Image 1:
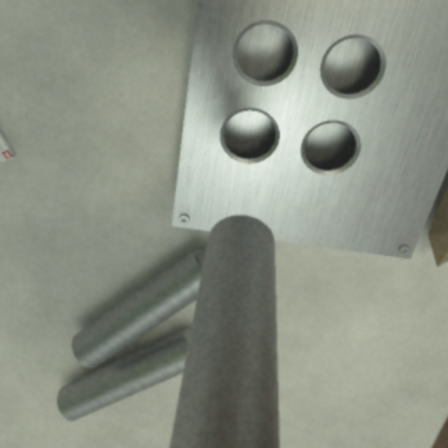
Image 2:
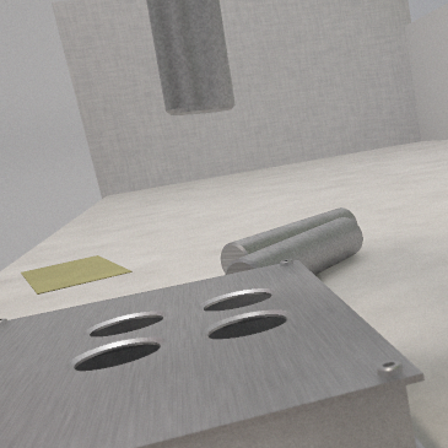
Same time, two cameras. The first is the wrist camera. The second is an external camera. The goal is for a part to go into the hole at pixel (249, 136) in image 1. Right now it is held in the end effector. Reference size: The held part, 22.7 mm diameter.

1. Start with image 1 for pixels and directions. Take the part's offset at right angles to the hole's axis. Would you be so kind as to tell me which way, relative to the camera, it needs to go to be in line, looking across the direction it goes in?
Toward the camera
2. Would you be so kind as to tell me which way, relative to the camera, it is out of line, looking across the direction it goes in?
Away from the camera
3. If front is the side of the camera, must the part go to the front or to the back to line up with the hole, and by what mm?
To the front, 12.0 mm.
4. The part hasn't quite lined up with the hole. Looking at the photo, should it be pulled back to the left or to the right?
It should be pulled back to the right.
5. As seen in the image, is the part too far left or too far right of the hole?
Too far left
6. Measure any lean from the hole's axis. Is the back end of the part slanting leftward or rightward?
It slants leftward.
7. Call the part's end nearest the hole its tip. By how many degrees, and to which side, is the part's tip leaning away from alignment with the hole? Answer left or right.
3 degrees, right
